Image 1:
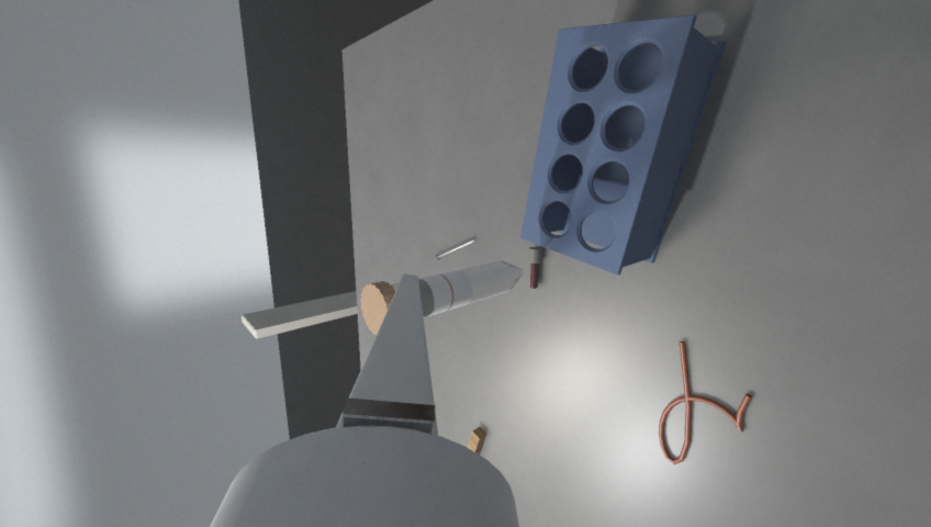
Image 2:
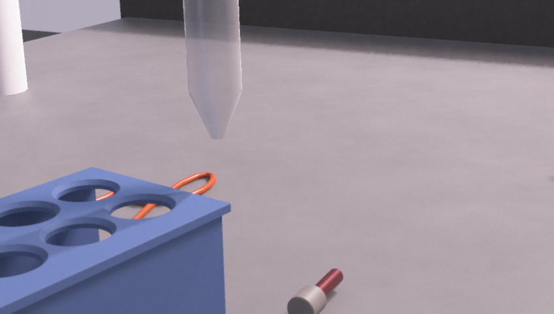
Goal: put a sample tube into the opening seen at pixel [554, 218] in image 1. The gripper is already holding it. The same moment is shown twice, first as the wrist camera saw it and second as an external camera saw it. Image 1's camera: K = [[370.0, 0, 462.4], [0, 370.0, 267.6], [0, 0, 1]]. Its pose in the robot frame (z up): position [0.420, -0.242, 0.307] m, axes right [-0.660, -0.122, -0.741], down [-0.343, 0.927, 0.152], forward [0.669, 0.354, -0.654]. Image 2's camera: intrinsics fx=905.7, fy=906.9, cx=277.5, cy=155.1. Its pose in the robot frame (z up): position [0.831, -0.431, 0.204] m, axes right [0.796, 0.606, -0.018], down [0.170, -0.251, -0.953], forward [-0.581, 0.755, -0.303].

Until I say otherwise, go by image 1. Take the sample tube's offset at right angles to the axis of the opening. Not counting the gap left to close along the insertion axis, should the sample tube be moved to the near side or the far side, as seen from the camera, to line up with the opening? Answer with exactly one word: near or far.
near
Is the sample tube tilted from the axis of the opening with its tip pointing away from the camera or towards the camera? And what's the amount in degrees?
away, 1 deg
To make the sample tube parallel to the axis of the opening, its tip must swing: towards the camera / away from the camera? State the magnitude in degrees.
towards, 1 deg
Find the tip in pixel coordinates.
[520, 272]
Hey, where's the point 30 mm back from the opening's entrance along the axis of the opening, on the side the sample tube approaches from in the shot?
[529, 221]
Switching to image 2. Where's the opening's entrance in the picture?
[140, 205]
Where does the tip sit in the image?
[217, 137]
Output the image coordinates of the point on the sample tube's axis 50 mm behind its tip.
[211, 23]
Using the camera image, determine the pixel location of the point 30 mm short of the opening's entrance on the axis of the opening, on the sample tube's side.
[135, 136]
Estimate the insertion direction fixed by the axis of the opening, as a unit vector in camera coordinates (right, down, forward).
[0.02, 0.95, 0.30]
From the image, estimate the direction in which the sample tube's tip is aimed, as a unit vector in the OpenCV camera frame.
[0.03, 0.96, 0.29]
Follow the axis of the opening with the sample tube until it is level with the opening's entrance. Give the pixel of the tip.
[219, 181]
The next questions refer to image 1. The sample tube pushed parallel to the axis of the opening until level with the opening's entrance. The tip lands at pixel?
[536, 267]
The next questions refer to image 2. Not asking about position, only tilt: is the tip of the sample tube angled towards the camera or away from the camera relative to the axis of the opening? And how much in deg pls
towards, 1 deg
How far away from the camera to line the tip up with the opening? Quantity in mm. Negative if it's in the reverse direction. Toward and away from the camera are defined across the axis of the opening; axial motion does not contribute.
-25.4
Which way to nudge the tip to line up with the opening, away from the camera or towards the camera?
towards
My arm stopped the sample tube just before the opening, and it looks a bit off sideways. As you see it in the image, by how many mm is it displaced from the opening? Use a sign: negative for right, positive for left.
-34.2 mm
